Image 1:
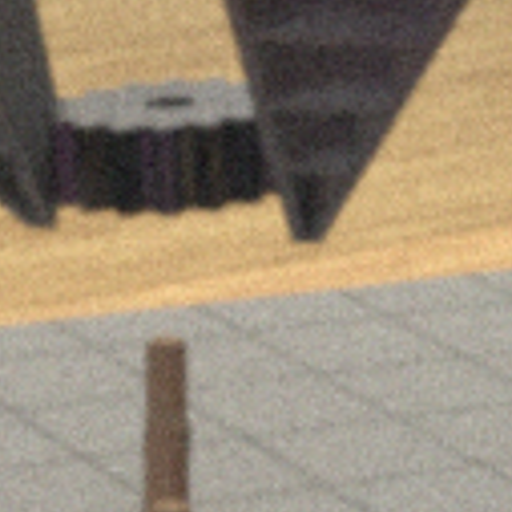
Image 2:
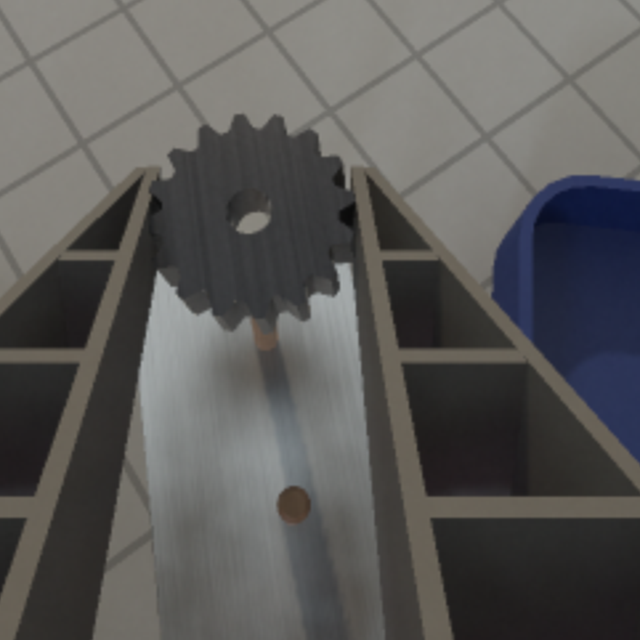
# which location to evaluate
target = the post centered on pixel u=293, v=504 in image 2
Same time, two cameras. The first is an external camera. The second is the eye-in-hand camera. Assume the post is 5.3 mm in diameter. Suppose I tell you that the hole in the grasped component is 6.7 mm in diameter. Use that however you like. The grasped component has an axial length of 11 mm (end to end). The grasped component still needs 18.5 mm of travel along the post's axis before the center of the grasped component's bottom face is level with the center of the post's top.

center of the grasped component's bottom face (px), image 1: (175, 188)
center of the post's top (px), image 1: (168, 417)
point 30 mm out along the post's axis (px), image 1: (174, 170)
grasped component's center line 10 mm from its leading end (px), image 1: (170, 110)
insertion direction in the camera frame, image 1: [-0.04, 0.98, 0.21]
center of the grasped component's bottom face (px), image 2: (257, 232)
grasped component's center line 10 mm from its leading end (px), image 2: (249, 212)
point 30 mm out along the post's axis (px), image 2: (295, 499)
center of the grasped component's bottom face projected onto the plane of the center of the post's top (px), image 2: (260, 262)
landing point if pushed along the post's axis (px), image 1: (172, 330)
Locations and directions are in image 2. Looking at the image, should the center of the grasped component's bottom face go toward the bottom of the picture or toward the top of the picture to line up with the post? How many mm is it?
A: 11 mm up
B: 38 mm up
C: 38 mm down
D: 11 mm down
C
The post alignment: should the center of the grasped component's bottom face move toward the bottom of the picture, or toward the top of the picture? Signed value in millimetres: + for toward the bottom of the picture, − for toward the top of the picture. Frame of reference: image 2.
38
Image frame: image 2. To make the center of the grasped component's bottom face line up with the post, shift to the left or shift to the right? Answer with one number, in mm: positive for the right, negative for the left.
6
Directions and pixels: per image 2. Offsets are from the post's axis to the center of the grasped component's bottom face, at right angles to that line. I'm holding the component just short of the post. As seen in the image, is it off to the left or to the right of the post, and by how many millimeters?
To the left, 6 mm
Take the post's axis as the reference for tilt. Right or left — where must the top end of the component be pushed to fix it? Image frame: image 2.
It must be pushed to the right.
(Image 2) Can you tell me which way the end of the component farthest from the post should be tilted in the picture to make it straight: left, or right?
Right
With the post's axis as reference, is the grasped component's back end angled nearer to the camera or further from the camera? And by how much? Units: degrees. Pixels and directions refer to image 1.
1° further
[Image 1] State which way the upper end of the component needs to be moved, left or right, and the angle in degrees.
Right, 5 degrees
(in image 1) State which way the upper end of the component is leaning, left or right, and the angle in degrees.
Left, 5 degrees
